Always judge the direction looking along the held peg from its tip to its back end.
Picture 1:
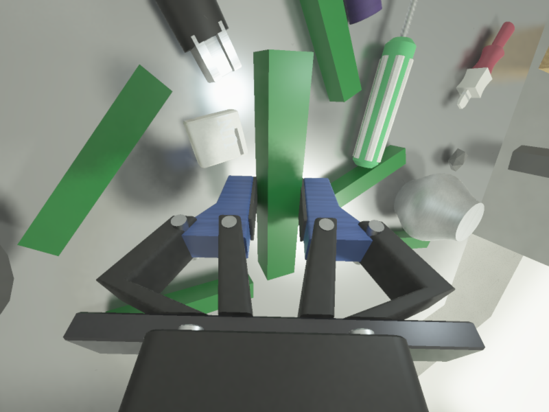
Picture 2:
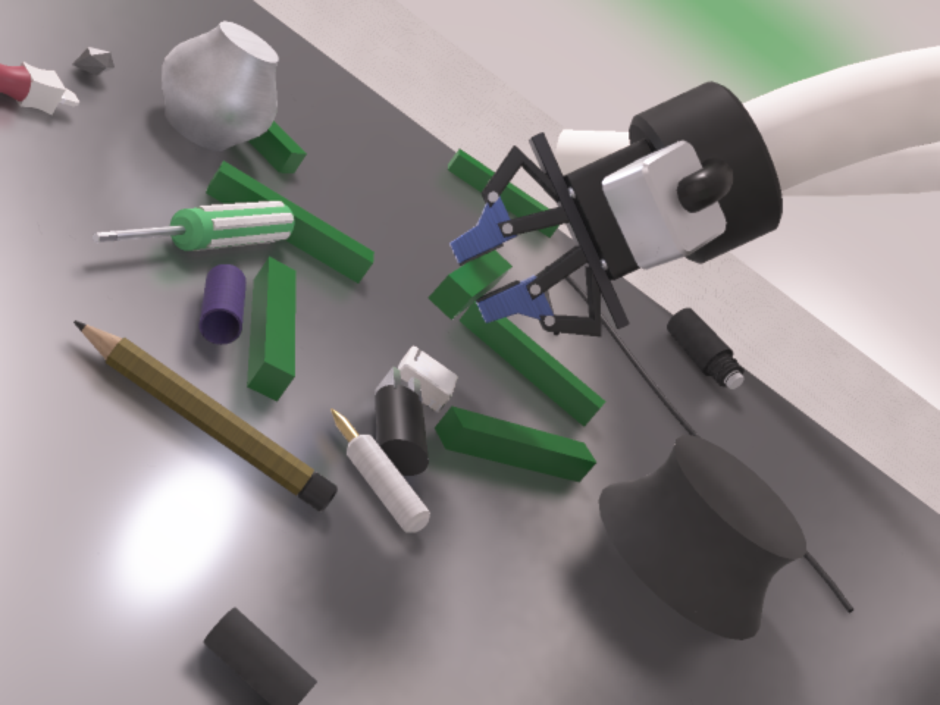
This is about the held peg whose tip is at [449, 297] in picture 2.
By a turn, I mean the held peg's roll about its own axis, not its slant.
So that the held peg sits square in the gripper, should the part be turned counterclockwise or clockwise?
Clockwise
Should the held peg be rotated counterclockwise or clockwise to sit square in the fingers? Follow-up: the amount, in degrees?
23.2° clockwise
